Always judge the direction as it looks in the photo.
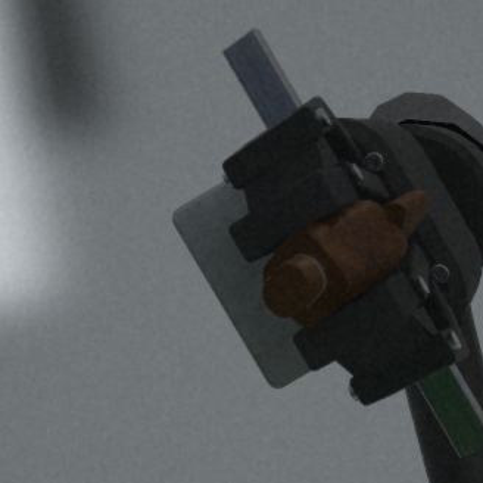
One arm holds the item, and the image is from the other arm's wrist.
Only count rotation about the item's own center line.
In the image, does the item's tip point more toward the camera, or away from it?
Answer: Toward

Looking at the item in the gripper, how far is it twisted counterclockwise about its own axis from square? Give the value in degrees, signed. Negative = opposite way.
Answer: 13

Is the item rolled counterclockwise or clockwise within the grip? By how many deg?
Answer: 13 deg counterclockwise
